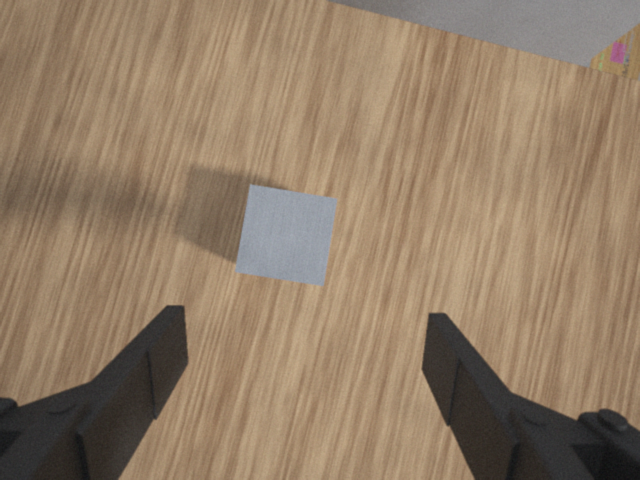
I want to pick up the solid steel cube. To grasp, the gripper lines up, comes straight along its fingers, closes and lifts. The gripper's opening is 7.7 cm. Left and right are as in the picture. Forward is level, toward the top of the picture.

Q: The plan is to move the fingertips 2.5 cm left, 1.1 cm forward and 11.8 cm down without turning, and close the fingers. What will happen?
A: It slips out as the fingers close.

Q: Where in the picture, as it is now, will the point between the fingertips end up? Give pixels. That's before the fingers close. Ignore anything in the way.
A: (271, 285)

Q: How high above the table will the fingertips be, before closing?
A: 1.4 cm
